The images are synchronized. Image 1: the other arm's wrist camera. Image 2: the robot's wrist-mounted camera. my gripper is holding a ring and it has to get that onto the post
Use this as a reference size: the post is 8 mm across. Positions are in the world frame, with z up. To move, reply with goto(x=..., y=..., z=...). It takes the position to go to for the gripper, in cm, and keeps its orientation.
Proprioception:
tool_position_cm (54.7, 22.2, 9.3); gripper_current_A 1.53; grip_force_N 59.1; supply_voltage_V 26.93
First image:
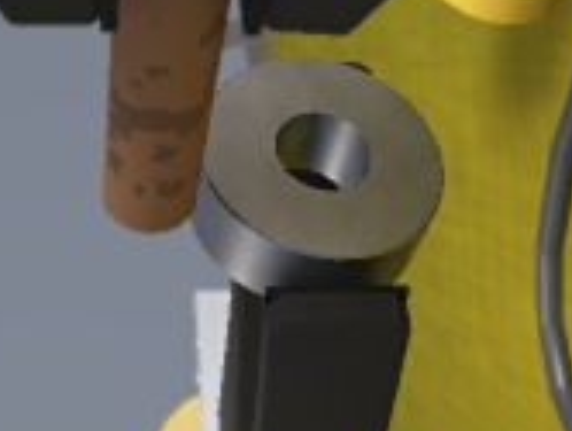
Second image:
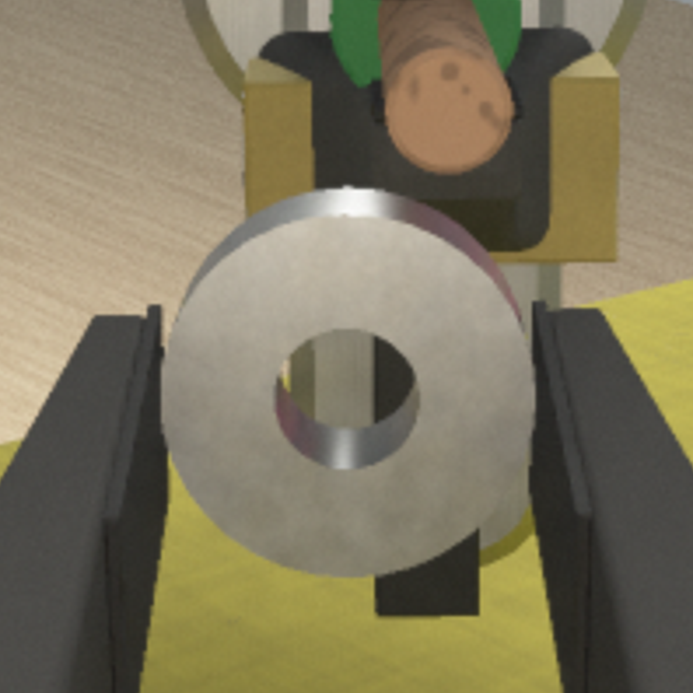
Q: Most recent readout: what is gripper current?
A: 1.53 A
